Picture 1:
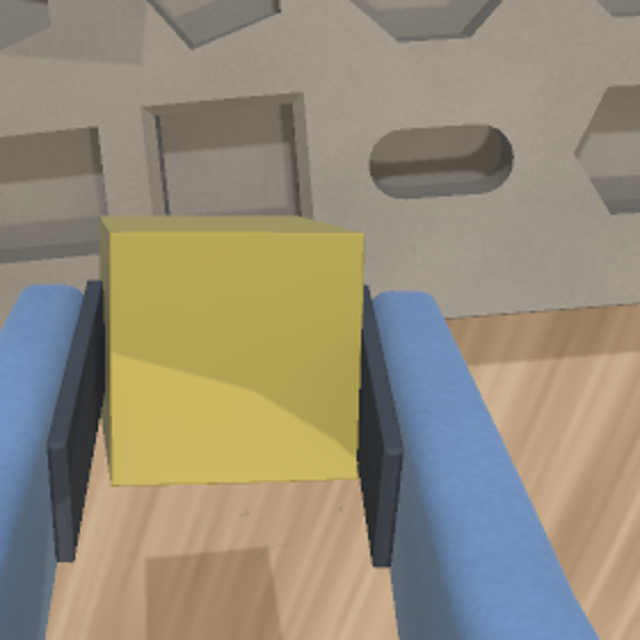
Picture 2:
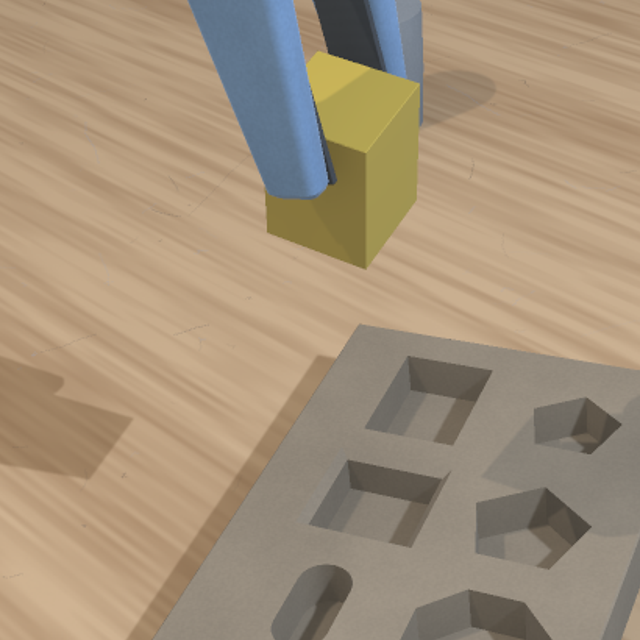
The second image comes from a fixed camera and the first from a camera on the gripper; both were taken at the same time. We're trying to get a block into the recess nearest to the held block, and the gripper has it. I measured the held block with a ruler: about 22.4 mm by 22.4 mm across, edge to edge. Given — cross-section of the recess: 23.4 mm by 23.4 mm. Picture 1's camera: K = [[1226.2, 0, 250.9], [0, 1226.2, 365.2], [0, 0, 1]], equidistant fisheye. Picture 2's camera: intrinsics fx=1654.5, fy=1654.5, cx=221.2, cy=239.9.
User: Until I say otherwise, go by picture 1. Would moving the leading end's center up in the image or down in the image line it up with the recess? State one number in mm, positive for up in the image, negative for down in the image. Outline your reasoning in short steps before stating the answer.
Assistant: Leading end at (199, 315), recess at (229, 178)
Gap along the axis ≈ 72.7 mm
Pushed straight in, it lands at (219, 188)
Its miss has a component of 9.3 px down in the image
Scale that way ≈ 5.77 px/mm
Offset = 9.3 / 5.77 = 1.6 mm
So: +1.6
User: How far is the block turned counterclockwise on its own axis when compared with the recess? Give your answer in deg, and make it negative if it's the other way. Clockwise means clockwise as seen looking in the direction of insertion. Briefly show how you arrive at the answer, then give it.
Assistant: Across its leading end, its midline runs from (99, 316) to (297, 314)
Matched to the recess, that would run from (100, 327) to (296, 303)
So it's rolled about 7° clockwise
So: -7
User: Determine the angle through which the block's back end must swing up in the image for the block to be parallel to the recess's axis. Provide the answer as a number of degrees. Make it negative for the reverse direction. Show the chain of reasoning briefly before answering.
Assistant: Leading end at (199, 315)
30 mm back along its center line: (235, 358)
If it were straight, that would be at (183, 415)
The difference has a component of 53.9 px up in the image
At about 10.5 px/mm, that's 53.9 / 10.5 = 5.1 mm
Its back end leans asin(5.1 / 30) = 10° that way, so its leading end points down in the image
So: -10
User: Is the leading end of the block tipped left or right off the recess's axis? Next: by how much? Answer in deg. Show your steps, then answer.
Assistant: Leading end at (199, 315)
30 mm back along its center line: (235, 358)
If it were straight, that would be at (183, 415)
The difference has a component of 52.3 px right
At about 11.21 px/mm, that's 52.3 / 11.21 = 4.7 mm
Its back end leans asin(4.7 / 30) = 9° that way, so its leading end points left
So: Left, 9 degrees
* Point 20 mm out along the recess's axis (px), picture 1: (226, 203)
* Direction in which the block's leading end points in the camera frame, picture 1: [-0.15, -0.17, 0.97]
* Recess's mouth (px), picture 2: (375, 494)
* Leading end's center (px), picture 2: (342, 216)
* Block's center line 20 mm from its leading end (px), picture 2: (341, 143)
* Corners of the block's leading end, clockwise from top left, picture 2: (320, 166), (416, 200), (365, 270), (267, 233)
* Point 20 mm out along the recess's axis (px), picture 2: (367, 425)
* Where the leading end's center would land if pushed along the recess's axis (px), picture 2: (372, 488)
